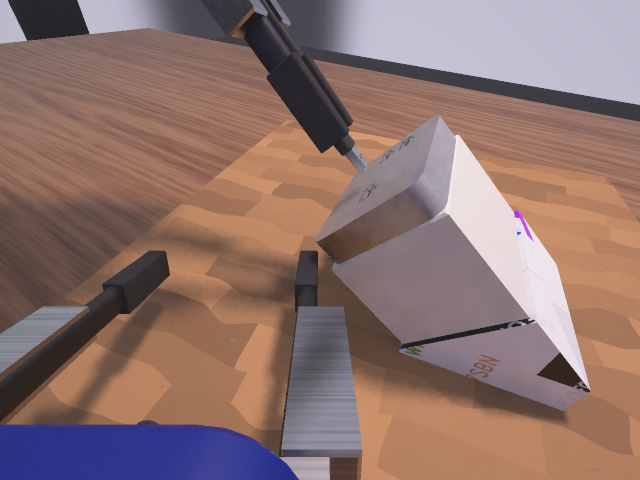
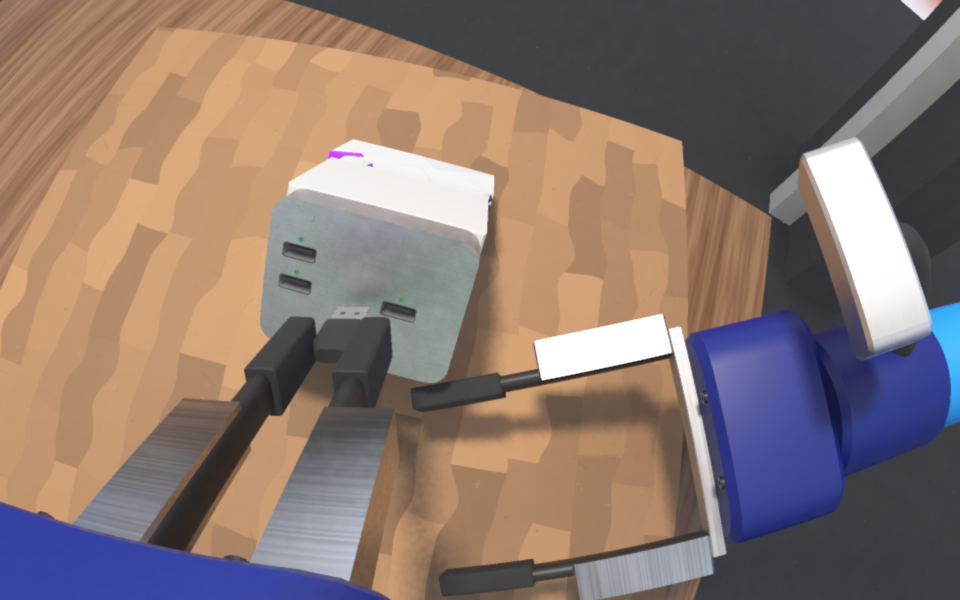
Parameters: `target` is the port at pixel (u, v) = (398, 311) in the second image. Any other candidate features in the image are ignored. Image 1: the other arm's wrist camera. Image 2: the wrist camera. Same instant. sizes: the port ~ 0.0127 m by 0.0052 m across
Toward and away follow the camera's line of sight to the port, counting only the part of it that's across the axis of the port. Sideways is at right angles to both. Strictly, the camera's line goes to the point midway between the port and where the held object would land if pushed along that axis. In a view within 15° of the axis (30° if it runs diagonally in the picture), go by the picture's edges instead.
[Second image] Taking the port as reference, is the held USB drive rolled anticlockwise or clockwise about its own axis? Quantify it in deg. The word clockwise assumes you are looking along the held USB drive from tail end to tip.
anticlockwise, 16°
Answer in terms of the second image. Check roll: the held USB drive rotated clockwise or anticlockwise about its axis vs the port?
anticlockwise
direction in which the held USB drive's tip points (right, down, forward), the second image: [0.03, -0.42, 0.91]
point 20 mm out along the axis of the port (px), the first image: [339, 160]
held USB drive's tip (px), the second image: [354, 312]
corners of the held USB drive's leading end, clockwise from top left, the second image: [338, 306], [369, 306], [370, 317], [339, 317]
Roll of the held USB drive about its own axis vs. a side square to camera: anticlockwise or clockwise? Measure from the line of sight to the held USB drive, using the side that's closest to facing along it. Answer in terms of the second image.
anticlockwise
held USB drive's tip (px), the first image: [364, 167]
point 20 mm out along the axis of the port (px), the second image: [388, 337]
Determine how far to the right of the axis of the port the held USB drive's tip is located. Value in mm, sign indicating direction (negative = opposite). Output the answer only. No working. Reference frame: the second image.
-15
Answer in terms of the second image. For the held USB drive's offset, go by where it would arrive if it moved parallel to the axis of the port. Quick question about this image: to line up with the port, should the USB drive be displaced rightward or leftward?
It should be displaced rightward.
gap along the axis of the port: 8 mm
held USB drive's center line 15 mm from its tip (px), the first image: [345, 144]
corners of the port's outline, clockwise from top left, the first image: [366, 188], [374, 183], [367, 196], [359, 202]
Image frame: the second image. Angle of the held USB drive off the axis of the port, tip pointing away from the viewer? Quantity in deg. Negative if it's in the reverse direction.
0
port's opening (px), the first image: [367, 192]
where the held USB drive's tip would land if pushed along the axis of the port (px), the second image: [358, 303]
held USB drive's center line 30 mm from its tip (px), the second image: [332, 353]
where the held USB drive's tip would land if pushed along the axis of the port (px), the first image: [373, 178]
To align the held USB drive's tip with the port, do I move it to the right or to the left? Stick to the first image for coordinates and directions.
left
